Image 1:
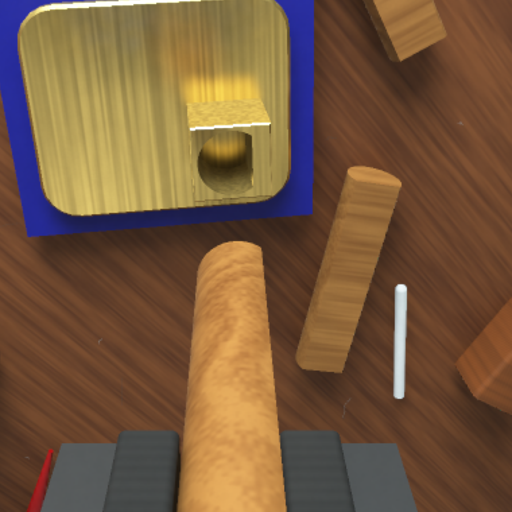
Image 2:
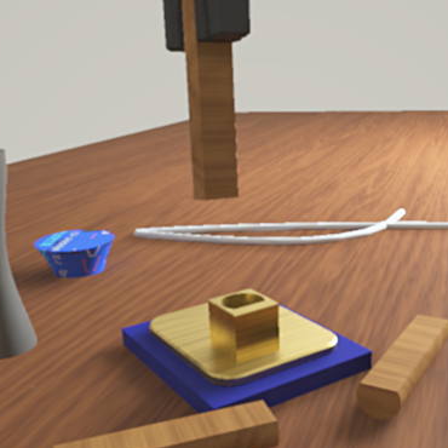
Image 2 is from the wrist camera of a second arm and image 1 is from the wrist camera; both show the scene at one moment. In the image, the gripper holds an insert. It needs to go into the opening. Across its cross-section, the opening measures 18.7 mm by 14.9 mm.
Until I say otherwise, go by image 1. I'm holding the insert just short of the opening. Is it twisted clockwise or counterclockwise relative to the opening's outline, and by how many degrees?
Clockwise, 2.6 degrees.
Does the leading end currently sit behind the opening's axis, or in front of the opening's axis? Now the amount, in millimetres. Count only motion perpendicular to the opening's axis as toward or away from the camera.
Behind, 8 mm
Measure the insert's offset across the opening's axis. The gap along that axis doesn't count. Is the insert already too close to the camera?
No
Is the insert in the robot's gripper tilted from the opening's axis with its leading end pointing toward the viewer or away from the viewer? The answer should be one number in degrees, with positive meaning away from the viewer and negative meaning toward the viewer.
3.9
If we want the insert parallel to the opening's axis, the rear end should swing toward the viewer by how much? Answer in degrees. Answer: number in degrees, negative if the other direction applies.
-3.9
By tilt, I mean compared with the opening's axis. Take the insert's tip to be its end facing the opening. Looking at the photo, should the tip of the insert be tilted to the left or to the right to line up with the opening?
To the left.
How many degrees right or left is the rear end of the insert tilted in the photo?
4.4° left.
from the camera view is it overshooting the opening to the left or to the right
to the left
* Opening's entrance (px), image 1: (232, 163)
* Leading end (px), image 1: (237, 277)
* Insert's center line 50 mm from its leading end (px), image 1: (241, 439)
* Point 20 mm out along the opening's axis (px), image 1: (239, 194)
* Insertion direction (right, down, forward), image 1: [-0.09, -0.42, 0.91]
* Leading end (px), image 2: (216, 197)
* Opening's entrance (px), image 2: (242, 301)
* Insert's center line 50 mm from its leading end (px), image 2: (209, 61)
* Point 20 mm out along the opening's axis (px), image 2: (240, 255)
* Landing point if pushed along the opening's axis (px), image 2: (222, 303)
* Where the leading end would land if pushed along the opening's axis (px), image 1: (221, 191)
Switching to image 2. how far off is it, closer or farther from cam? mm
closer, 1 mm
